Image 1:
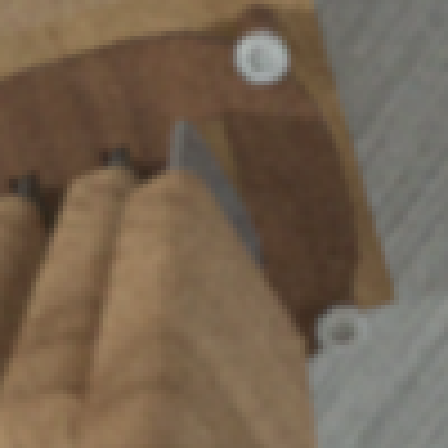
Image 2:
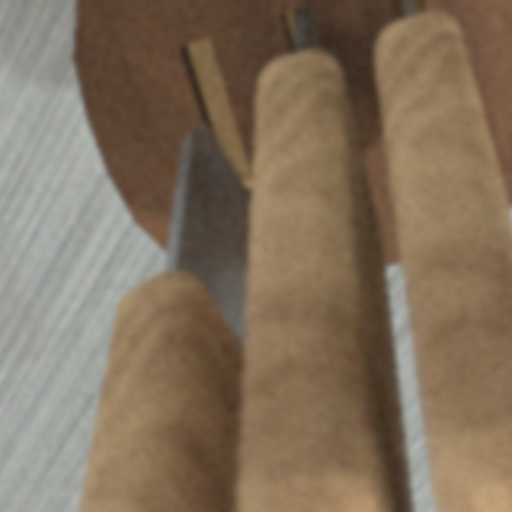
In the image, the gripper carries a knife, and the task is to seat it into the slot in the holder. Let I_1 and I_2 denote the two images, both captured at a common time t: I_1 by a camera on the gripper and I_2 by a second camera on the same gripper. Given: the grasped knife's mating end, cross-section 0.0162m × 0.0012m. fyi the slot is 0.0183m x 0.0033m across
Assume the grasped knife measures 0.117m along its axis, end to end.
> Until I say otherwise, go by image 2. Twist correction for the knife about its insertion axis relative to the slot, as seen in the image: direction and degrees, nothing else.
clockwise 15°
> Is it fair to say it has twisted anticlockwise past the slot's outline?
Yes
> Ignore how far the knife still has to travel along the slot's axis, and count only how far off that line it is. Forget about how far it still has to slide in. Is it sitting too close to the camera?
No
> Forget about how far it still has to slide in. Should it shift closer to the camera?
Yes
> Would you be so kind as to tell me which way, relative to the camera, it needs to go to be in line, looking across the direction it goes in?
Toward the camera
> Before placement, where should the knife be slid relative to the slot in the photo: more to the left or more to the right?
It should be slid more to the left.
